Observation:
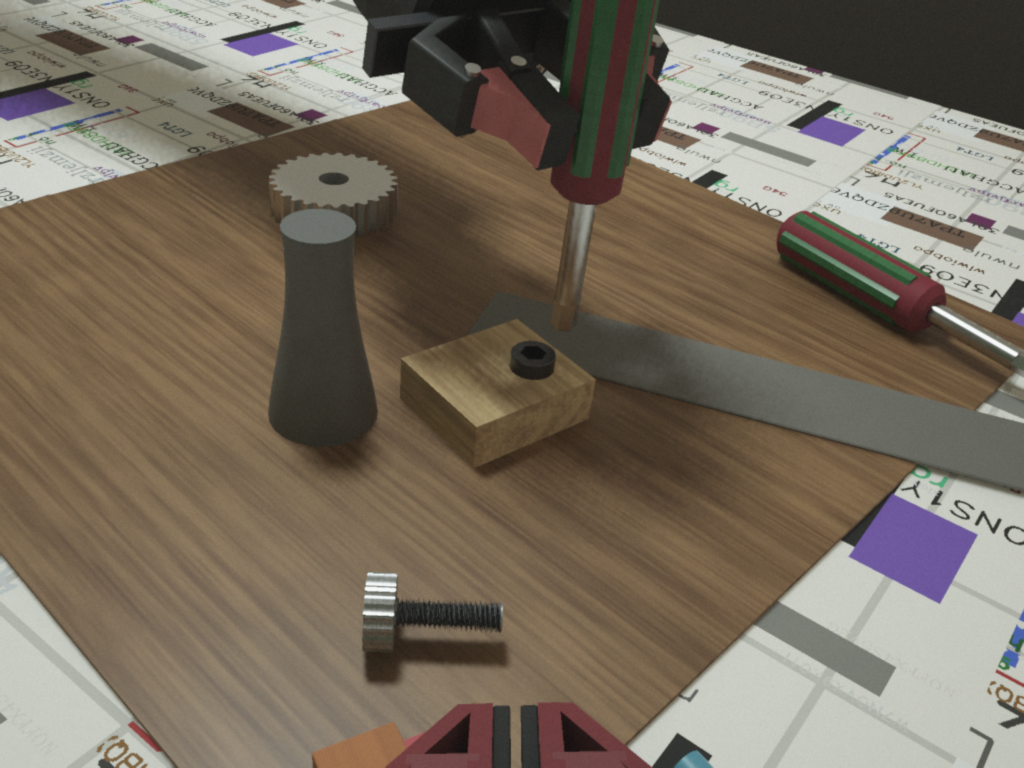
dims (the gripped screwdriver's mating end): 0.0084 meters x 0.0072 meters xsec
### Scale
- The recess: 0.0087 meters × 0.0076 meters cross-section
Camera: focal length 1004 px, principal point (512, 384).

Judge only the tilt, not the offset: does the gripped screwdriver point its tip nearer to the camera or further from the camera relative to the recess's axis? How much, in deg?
nearer, 1°
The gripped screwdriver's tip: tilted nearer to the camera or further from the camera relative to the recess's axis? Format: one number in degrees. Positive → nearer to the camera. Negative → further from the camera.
1
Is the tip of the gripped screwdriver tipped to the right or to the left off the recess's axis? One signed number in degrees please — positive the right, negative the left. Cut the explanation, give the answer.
-1
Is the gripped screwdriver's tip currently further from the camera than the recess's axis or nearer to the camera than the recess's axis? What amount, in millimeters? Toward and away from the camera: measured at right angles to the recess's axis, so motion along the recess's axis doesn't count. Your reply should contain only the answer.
further, 9.4 mm
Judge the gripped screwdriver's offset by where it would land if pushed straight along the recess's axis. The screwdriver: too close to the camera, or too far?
Too far
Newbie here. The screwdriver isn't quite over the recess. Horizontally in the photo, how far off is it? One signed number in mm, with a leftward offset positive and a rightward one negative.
-8.4 mm
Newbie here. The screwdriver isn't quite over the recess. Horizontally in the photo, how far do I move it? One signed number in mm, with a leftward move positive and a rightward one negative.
+8.4 mm
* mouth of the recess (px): (533, 352)
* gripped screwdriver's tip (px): (563, 326)
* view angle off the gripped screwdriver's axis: 59°
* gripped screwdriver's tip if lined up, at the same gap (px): (535, 338)
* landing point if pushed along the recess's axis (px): (561, 340)
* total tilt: 2°
